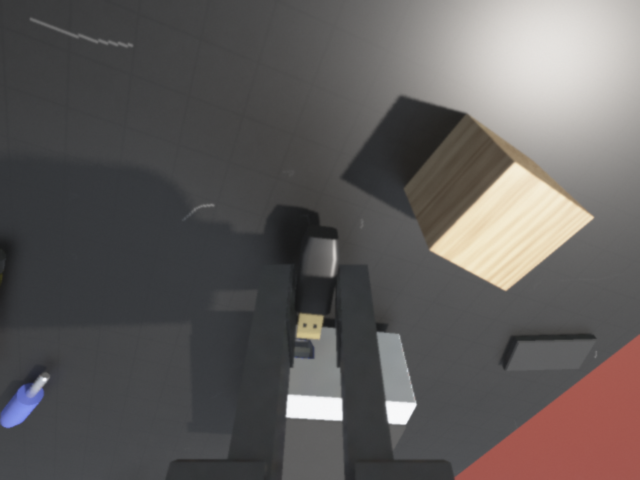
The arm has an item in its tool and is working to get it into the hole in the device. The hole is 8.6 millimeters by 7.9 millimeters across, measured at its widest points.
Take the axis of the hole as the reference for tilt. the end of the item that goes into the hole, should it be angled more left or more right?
left
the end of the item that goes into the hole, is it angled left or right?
right
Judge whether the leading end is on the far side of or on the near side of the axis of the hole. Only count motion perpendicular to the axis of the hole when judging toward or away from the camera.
near side
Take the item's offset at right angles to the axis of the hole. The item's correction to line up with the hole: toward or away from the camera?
Away
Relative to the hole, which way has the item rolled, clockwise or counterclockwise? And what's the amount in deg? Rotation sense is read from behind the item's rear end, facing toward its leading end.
clockwise, 2.1°
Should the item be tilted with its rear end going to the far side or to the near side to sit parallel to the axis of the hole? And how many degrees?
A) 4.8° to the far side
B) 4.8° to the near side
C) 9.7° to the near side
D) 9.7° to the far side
C
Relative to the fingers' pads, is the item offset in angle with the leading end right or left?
left
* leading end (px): (308, 332)
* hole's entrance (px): (301, 348)
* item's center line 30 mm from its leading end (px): (319, 258)
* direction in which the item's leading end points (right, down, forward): [-0.13, 0.89, 0.43]
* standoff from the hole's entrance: 11.6 mm
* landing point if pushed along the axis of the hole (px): (303, 352)
